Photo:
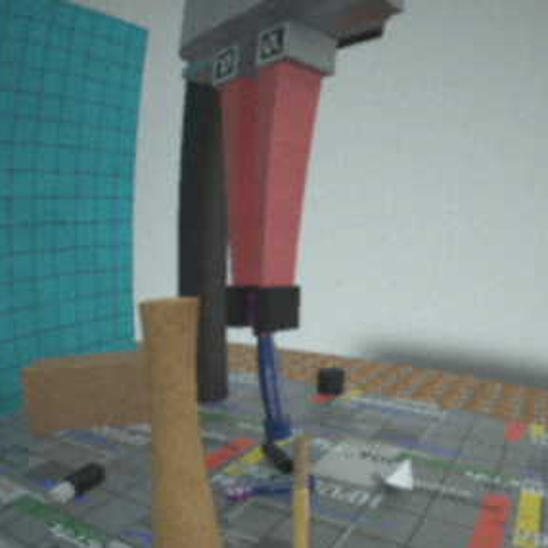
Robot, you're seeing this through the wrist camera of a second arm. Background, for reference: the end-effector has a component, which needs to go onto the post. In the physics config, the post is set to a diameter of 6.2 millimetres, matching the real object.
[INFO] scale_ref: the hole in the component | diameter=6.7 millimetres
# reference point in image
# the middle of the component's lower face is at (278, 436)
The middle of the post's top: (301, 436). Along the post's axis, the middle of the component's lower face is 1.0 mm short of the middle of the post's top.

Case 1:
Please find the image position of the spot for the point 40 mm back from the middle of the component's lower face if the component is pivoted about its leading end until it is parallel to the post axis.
(279, 346)
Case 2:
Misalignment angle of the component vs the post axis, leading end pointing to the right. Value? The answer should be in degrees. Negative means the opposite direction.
8
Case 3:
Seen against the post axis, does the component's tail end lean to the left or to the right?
Left
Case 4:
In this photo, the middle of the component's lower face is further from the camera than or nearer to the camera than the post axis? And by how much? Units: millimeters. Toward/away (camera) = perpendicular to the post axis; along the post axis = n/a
Can't tell exactly from this view: somewhere between 9.0 mm nearer and 1.0 mm further. A closer look or another angle would help.
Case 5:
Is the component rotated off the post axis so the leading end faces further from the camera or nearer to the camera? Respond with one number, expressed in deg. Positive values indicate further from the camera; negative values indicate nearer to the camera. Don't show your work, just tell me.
2
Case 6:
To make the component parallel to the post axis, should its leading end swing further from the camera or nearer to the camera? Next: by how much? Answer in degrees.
Nearer, 2°
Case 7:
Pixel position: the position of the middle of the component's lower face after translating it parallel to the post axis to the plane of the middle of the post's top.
(278, 438)
